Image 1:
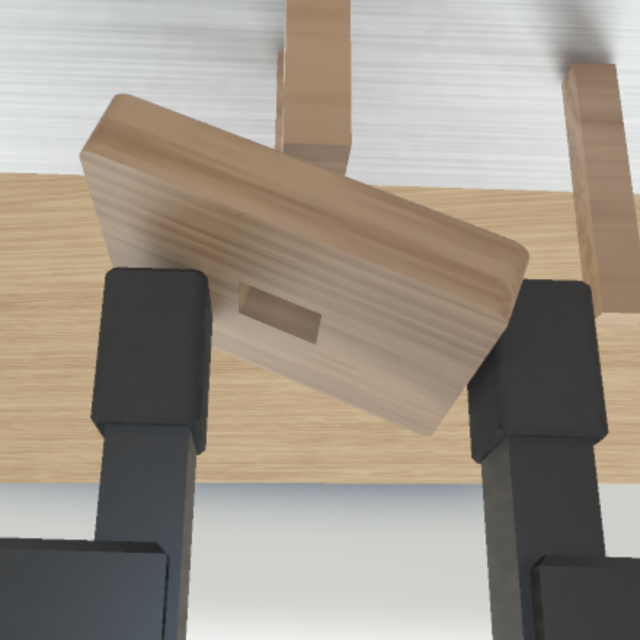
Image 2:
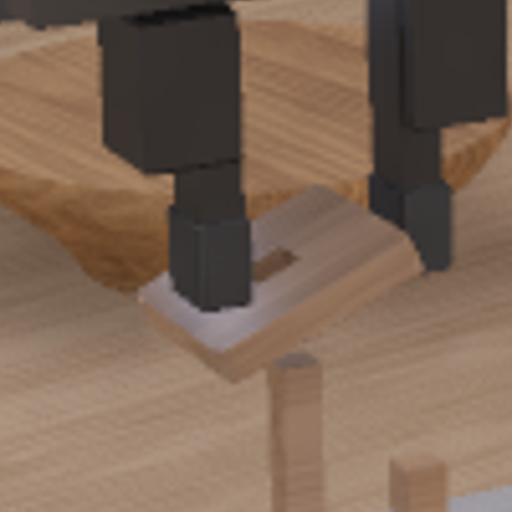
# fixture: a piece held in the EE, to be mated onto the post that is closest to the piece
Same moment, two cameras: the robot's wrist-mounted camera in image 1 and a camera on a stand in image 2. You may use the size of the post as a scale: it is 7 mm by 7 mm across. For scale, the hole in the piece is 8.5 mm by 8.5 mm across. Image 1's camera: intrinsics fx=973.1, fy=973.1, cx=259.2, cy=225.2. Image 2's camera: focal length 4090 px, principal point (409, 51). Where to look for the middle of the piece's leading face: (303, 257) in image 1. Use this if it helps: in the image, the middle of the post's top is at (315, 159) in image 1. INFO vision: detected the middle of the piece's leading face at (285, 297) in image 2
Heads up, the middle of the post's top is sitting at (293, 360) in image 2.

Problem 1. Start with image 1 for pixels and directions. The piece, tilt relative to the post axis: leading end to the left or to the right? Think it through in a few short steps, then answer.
Leading end at (303, 257)
10 mm back along its center line: (264, 344)
If it were straight, that would be at (302, 354)
The difference has a component of 38.3 px to the left
At about 10.39 px/mm, that's 38.3 / 10.39 = 3.7 mm
Its tail end leans asin(3.7 / 10) = 22° that way, so its leading end points to the right
Answer: right
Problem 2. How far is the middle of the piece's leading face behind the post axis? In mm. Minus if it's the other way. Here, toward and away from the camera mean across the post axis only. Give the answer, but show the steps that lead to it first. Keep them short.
Image 1: leading end at (303, 257), post at (315, 159)
Image 2: leading end at (285, 297), post at (293, 360)
Let g be the gap along the axis, d the offset away from image 1's camera, and s the offset to the right in image 1
s ≈ -1.0 mm
In image 1 it looks 9.8 mm out along the axis: 0.89 g + 0.46 d = 9.8
In image 2 it looks 10.6 mm out along the axis: 0.93 g - 0.32 d + 0.16 s = 10.6
Solving: g = 11.3 mm, d = -0.6 mm
Answer: -0.6
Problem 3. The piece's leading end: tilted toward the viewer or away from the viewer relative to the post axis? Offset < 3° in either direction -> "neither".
away
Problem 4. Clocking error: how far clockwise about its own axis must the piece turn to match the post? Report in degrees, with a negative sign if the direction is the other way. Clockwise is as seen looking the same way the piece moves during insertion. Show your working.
Across its leading end, its midline runs from (134, 190) to (484, 329)
Matched to the post, that would run from (134, 189) to (483, 330)
So it's rolled about 1° anticlockwise
Answer: 1
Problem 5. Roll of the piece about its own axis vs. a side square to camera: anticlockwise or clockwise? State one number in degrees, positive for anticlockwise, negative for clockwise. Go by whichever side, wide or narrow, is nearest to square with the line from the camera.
7
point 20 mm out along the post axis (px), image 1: (313, 342)
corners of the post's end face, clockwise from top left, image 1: (283, 142), (351, 145), (345, 175), (280, 173)
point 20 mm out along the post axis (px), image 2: (290, 248)
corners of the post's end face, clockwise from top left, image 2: (266, 357), (304, 350), (321, 363), (283, 370)
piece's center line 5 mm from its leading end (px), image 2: (273, 272)
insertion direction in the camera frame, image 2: [0.02, 0.96, 0.29]
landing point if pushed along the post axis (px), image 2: (286, 360)
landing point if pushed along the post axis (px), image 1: (305, 157)
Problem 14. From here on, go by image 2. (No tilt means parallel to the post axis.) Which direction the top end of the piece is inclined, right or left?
It is inclined to the left.
